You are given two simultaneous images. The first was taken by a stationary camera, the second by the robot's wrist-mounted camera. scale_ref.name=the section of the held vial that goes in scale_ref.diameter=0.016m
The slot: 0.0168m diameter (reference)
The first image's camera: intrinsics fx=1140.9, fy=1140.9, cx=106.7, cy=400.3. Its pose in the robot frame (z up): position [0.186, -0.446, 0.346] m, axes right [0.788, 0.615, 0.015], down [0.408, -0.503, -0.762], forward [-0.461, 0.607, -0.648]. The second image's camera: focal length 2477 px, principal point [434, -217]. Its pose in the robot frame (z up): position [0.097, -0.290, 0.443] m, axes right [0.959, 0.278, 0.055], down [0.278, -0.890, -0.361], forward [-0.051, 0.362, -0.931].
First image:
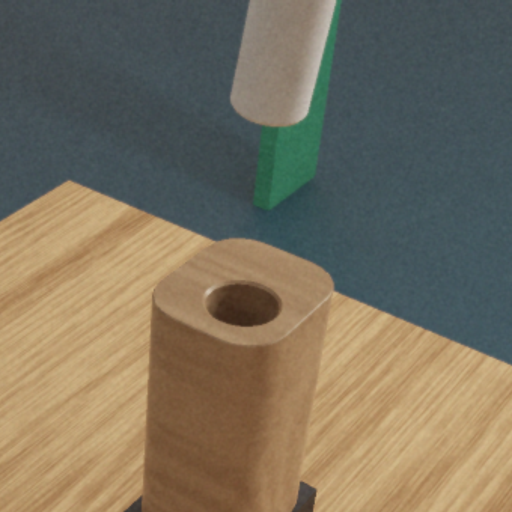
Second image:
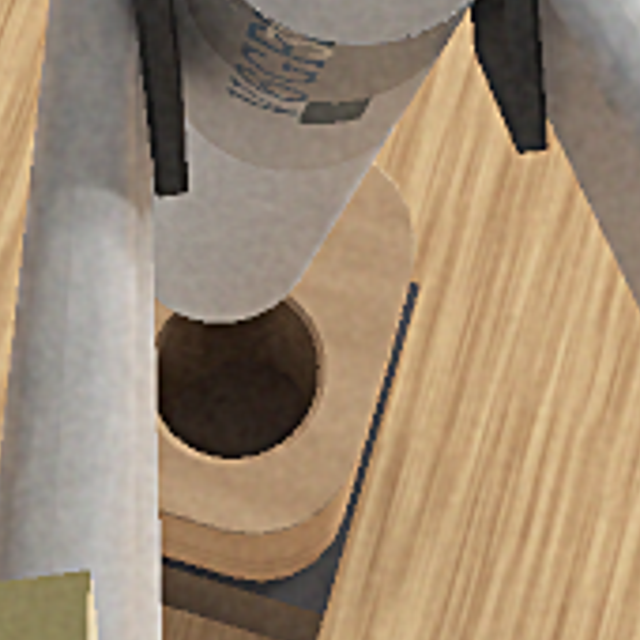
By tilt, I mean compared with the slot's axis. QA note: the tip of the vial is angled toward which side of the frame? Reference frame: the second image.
Left
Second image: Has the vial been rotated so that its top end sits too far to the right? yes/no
yes
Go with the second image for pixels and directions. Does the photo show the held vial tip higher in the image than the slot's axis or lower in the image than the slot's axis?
Higher
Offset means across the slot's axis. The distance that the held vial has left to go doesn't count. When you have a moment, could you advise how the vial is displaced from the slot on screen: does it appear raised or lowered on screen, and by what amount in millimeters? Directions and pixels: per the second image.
Raised, 5.4 mm
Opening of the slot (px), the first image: [242, 302]
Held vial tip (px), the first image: [268, 108]
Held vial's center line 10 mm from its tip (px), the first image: [278, 63]
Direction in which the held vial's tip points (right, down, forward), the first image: [-0.11, 0.73, 0.67]
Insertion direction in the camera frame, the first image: [-0.02, 0.76, 0.65]
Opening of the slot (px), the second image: [233, 370]
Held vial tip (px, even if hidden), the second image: [219, 225]
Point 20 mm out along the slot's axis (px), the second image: [229, 339]
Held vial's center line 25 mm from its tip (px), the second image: [245, 158]
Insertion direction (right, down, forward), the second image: [-0.06, 0.36, 0.93]
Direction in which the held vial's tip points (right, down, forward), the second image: [-0.16, 0.36, 0.92]
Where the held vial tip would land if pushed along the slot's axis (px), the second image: [230, 314]
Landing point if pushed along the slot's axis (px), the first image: [247, 289]
